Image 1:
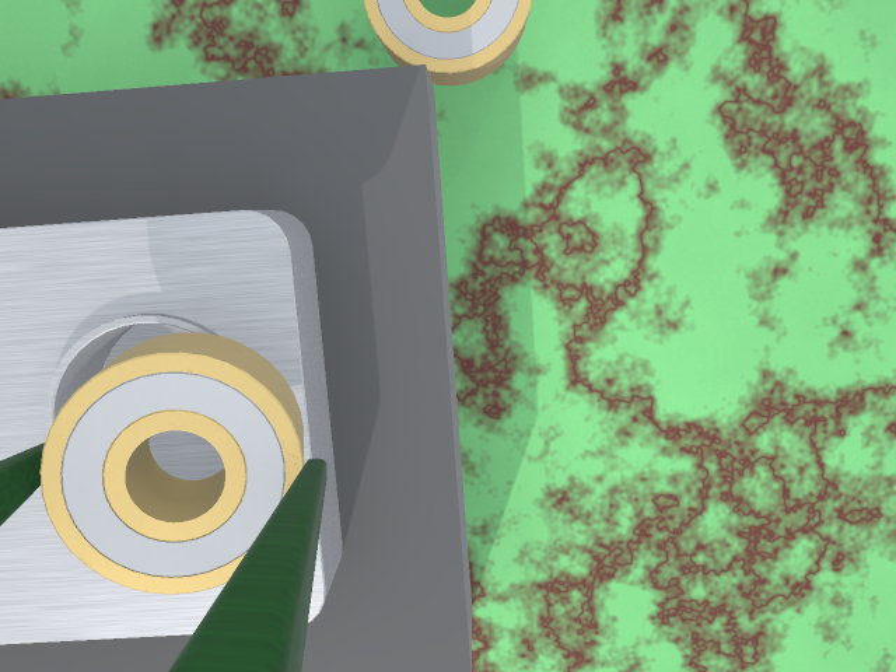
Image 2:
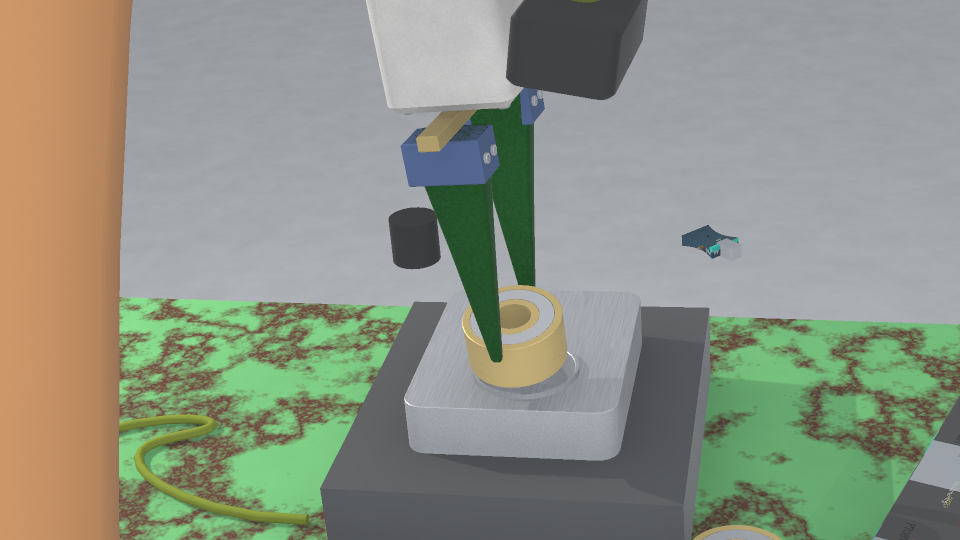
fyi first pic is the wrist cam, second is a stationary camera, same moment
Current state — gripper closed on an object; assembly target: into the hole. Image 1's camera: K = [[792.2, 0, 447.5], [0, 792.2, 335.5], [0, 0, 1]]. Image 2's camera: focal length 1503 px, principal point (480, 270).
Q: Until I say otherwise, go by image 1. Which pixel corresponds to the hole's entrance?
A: (154, 424)
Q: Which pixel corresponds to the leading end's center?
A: (192, 440)
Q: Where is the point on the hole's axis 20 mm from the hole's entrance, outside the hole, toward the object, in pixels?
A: (110, 454)
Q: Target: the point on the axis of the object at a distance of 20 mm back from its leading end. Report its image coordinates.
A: (176, 476)
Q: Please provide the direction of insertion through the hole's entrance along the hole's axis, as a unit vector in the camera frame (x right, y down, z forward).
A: [0.03, -0.16, 0.99]
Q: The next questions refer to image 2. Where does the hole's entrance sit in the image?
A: (525, 366)
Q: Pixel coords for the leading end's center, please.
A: (518, 354)
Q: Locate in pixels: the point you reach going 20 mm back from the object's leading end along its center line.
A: (512, 317)
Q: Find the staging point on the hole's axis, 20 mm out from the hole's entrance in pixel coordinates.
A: (522, 325)
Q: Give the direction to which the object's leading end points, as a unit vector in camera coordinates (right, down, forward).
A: [0.14, 0.79, 0.60]
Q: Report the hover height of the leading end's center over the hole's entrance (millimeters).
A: 14 mm
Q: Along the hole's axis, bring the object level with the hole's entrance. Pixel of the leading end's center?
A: (520, 382)
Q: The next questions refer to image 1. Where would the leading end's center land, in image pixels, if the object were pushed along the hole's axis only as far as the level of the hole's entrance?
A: (215, 421)
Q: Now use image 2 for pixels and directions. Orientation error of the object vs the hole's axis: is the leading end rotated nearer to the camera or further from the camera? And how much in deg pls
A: further, 11°
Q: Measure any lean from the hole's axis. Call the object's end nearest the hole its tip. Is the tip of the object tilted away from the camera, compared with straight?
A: Yes
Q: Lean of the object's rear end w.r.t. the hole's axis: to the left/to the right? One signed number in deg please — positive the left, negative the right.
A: 4
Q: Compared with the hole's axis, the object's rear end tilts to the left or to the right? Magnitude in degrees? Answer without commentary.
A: left, 4°
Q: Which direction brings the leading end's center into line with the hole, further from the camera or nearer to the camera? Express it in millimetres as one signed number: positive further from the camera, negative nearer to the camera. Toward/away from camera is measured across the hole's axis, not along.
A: 13
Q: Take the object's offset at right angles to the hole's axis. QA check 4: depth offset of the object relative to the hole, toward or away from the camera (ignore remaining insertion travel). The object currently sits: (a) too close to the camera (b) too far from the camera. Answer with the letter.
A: a
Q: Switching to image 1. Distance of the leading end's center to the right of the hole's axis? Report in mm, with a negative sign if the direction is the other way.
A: 13
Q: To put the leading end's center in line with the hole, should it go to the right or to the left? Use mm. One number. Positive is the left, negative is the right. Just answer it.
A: 13
